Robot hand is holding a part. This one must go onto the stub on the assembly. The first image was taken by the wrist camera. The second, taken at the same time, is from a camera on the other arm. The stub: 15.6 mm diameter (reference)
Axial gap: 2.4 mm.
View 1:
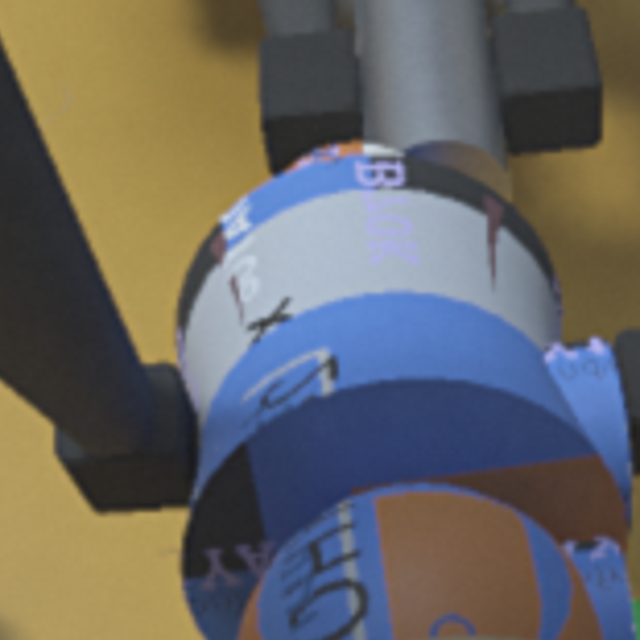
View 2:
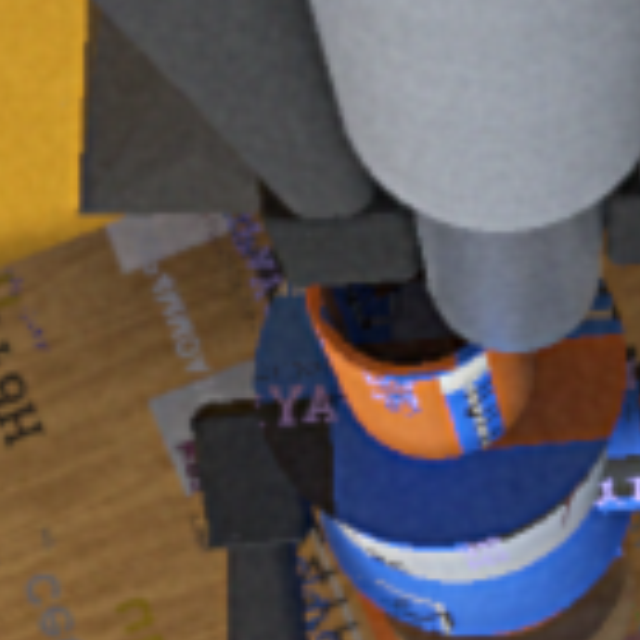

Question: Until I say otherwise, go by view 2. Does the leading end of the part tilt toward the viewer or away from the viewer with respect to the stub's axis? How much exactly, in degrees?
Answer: Away, 8°
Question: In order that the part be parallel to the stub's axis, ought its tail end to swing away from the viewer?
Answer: Yes
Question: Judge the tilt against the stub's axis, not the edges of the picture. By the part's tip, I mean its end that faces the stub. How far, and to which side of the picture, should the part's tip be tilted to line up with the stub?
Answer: 3° to the right
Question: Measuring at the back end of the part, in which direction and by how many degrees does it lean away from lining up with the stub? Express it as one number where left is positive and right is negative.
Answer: -3°
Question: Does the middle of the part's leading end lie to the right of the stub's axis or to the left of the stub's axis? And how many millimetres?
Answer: Left, 9.4 mm
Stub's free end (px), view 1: [440, 202]
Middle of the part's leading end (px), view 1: [354, 228]
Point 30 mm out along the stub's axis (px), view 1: [461, 398]
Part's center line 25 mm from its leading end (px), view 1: [375, 363]
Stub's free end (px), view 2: [513, 268]
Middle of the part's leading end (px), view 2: [410, 280]
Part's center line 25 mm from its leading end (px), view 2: [444, 385]
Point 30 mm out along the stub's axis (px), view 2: [520, 360]
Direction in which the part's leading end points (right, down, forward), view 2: [-0.06, -0.23, -0.97]
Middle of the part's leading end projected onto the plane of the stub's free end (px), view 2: [408, 272]
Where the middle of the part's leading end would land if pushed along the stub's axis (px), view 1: [353, 213]
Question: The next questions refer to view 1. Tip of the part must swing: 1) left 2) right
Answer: 2
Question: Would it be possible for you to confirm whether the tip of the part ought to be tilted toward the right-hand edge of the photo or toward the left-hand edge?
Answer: It ought to be tilted toward the right-hand edge.
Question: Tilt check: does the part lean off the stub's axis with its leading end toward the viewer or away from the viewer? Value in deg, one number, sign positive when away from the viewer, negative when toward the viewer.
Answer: 8
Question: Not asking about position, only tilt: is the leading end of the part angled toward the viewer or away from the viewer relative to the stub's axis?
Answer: Away
